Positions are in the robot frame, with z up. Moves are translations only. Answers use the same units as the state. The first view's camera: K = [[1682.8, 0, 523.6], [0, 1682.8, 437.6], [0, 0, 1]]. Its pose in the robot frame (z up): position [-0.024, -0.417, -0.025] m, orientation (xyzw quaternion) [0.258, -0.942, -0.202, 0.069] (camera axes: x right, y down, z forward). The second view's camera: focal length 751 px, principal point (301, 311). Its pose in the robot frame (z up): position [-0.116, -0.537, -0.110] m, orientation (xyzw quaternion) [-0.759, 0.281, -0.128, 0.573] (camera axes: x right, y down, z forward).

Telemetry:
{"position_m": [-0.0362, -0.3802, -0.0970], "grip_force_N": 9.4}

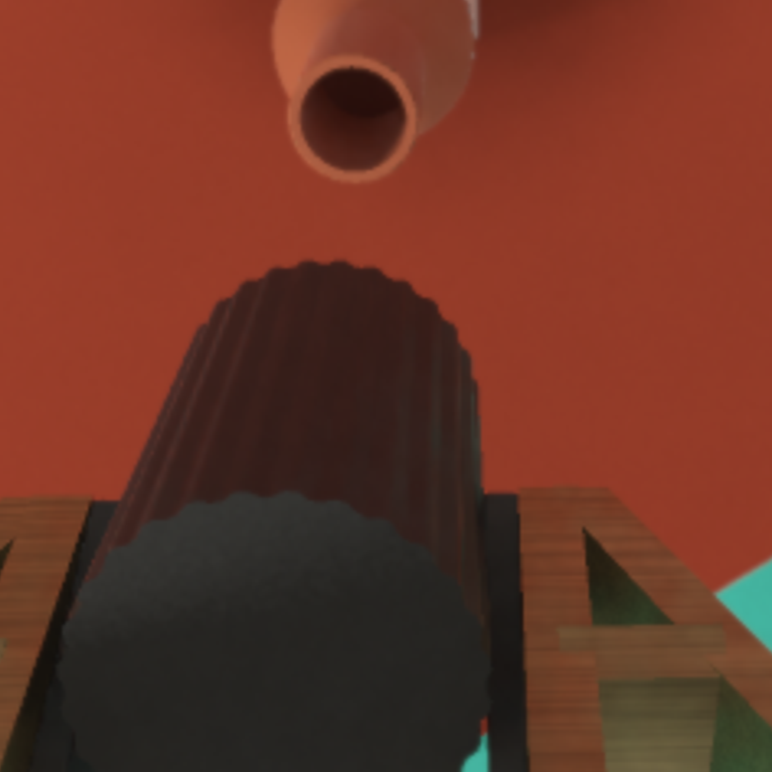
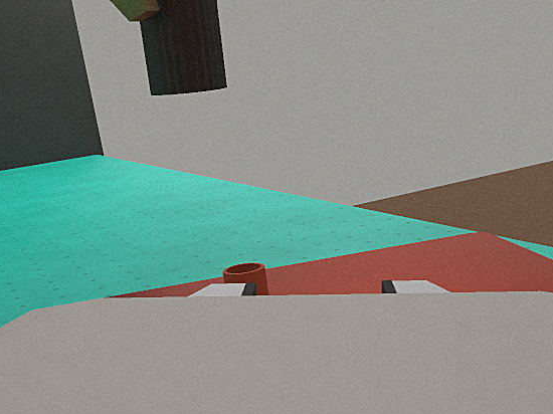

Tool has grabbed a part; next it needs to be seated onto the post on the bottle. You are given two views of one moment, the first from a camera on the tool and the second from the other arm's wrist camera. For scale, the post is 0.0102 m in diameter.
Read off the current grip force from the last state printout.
9.4 N
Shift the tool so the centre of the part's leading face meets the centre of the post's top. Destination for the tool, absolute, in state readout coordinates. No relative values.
[-0.0321, -0.3847, -0.1387]
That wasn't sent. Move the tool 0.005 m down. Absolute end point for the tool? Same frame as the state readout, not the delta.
[-0.0362, -0.3802, -0.1020]
